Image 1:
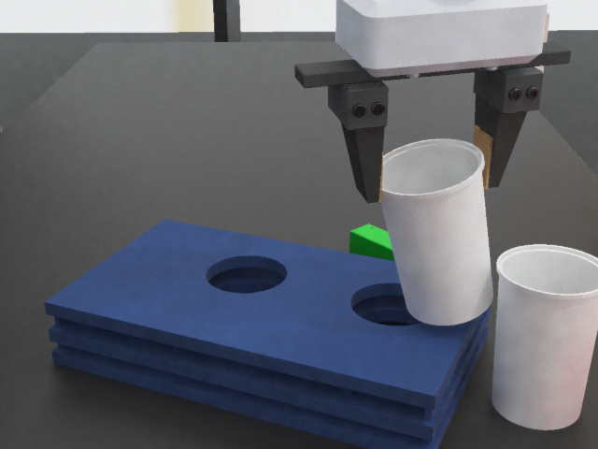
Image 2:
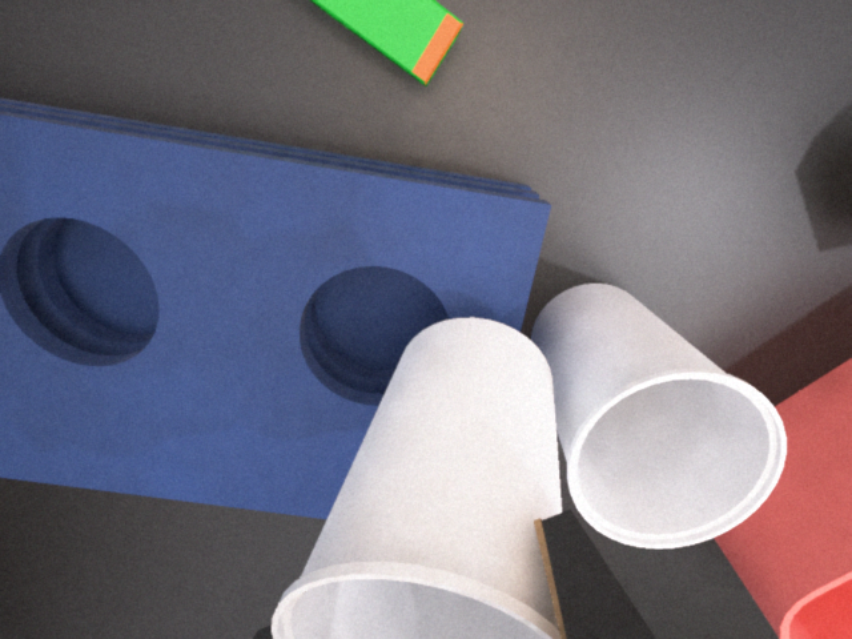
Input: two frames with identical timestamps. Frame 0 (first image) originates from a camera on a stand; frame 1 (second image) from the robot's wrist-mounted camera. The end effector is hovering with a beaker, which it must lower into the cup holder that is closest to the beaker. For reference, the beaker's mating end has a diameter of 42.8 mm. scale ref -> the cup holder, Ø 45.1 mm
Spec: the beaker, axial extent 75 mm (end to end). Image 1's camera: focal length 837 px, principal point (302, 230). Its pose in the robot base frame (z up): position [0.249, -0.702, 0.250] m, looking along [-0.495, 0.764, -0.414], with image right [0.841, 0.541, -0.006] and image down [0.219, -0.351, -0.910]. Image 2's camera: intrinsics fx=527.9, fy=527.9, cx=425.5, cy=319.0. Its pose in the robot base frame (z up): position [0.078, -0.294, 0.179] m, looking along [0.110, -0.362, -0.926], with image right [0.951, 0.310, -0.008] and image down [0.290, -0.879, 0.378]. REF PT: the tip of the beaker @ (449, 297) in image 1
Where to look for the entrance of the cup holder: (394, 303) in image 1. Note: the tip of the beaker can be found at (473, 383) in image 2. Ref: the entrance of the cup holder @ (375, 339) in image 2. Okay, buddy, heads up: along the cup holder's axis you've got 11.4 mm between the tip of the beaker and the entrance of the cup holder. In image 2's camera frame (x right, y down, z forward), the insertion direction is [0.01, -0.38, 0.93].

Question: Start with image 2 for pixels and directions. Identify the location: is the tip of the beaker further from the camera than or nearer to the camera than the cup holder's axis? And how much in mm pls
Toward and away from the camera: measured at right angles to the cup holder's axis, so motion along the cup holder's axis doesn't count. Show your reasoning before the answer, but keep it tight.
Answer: Image 2: tip at (473, 383), cup holder at (375, 339)
Image 1: tip at (449, 297), cup holder at (394, 303)
Let g be the gap along the axis, d the offset away from image 2's camera, and s the offset to the right in image 2
s ≈ 28.4 mm
In image 2 it looks 5.7 mm out along the axis: 0.42 g + 0.88 d - 0.19 s = 5.7
In image 1 it looks 4.3 mm out along the axis: 0.87 g - 0.48 d - 0.08 s = 4.3
Solving: g = 11.5 mm, d = 7.1 mm
Answer: Further, 7.1 mm
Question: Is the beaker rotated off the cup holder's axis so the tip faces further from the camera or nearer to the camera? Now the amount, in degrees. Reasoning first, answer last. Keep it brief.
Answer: If it were straight, the beaker would be seen about 29° from end-on
It's seen about 39° from end-on
Its back end leans 39 - 29 = 10° further from the camera, so its tip points nearer to the camera
Answer: Nearer, 10°
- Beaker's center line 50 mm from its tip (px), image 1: (434, 212)
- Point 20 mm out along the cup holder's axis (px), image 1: (395, 268)
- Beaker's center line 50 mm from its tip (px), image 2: (445, 538)
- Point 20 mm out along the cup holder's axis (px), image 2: (368, 371)
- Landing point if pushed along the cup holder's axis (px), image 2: (470, 364)
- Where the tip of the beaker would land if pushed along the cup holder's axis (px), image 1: (447, 317)
